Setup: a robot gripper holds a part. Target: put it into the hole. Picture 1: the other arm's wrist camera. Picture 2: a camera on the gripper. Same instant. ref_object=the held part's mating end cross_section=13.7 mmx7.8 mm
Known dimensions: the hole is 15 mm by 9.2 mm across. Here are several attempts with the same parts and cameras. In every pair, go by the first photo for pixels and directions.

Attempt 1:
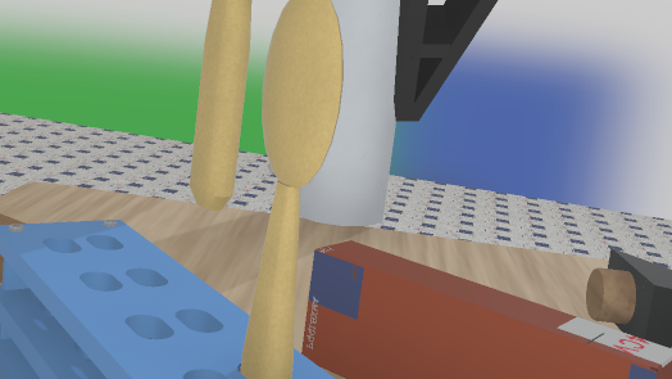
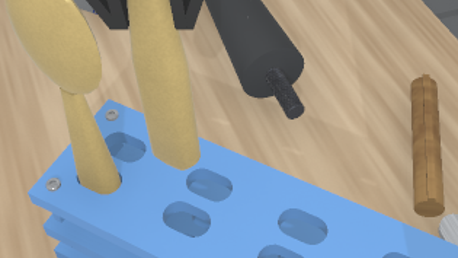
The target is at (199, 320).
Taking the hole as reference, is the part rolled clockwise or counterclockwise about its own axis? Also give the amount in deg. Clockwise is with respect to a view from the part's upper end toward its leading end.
0°
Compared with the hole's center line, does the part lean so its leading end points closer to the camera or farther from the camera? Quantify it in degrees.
0°
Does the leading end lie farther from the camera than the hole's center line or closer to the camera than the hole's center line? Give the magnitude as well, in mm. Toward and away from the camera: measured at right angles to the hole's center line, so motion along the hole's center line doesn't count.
0.3 mm closer
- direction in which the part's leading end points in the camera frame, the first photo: [-0.12, 0.98, 0.14]
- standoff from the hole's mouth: 28.7 mm

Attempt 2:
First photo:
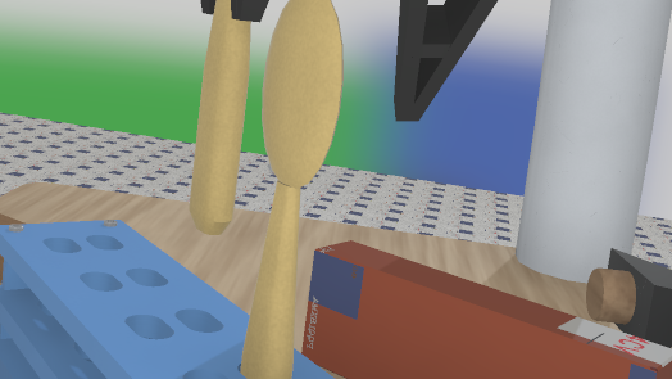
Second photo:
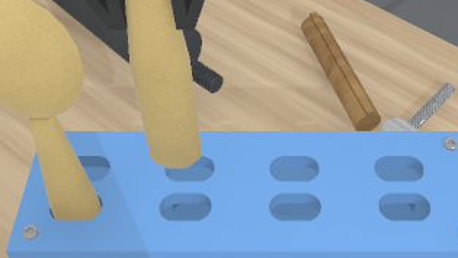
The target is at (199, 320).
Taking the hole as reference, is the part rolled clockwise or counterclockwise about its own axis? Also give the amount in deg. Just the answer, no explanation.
0°
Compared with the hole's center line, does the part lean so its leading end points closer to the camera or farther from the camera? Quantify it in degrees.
0°
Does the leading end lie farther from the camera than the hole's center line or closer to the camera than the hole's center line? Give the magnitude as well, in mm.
0.0 mm
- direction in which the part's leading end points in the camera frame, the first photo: [-0.12, 0.98, 0.14]
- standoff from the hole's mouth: 22.7 mm

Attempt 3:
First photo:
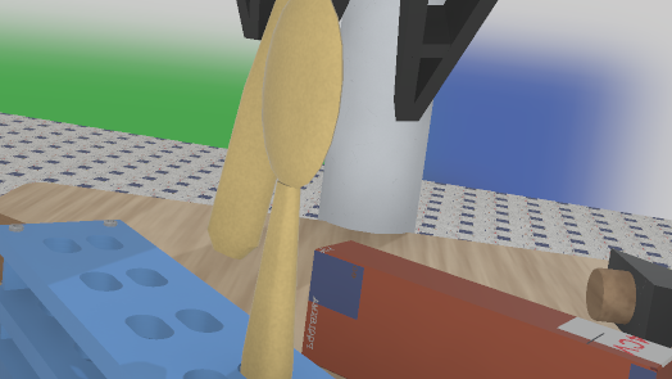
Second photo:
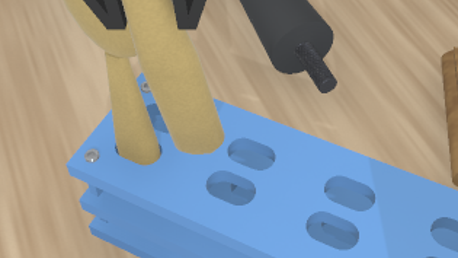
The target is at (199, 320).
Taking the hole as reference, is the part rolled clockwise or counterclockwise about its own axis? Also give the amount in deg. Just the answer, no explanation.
25° counterclockwise
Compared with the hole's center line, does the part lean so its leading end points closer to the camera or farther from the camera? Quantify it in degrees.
0°
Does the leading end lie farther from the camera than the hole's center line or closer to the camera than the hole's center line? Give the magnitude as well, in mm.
4.3 mm closer
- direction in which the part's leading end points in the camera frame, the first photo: [-0.26, 0.96, 0.12]
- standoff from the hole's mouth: 19.0 mm

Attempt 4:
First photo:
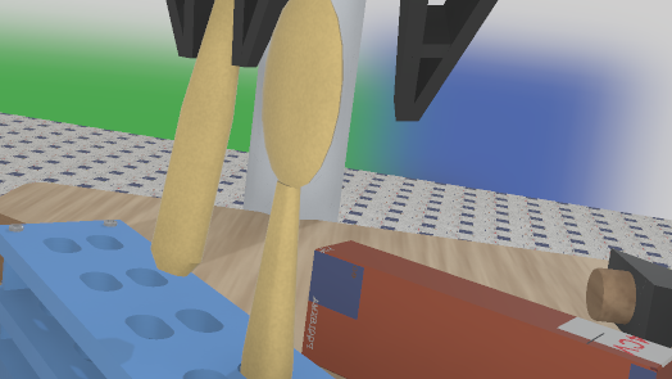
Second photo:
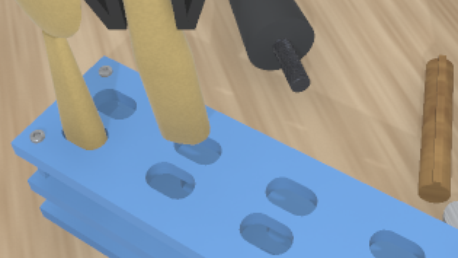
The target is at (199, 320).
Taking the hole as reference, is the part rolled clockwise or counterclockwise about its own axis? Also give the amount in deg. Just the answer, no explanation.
24° counterclockwise
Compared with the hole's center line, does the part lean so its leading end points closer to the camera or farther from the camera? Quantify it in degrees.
6° closer
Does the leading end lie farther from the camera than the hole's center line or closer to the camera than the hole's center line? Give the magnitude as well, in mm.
2.1 mm closer
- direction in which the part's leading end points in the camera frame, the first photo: [-0.22, 0.98, 0.02]
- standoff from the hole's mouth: 12.4 mm
